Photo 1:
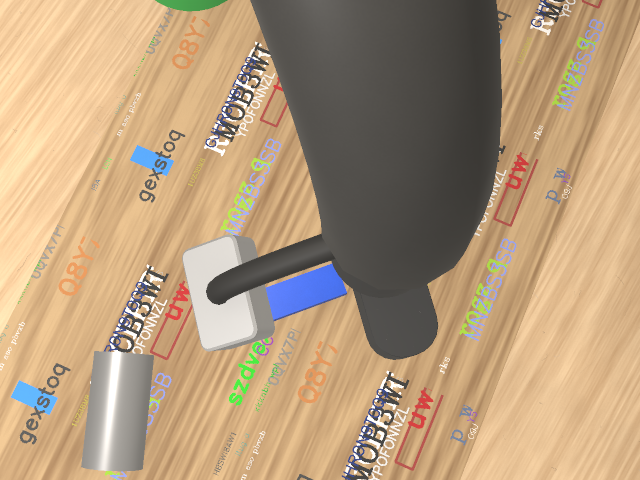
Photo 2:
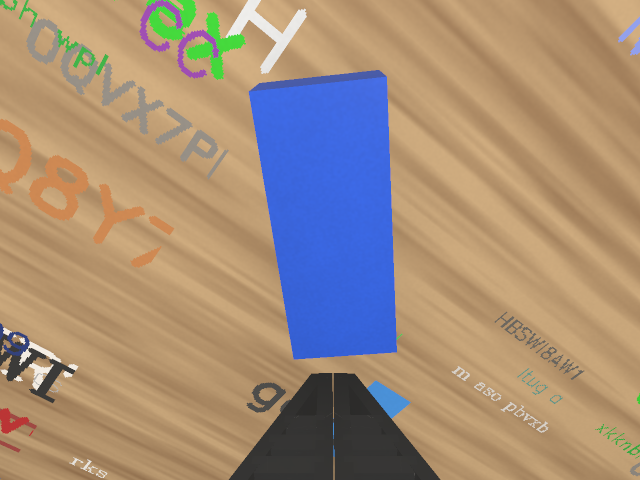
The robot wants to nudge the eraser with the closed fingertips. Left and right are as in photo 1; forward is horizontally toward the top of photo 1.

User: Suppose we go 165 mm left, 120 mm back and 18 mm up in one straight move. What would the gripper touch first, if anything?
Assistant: The eraser
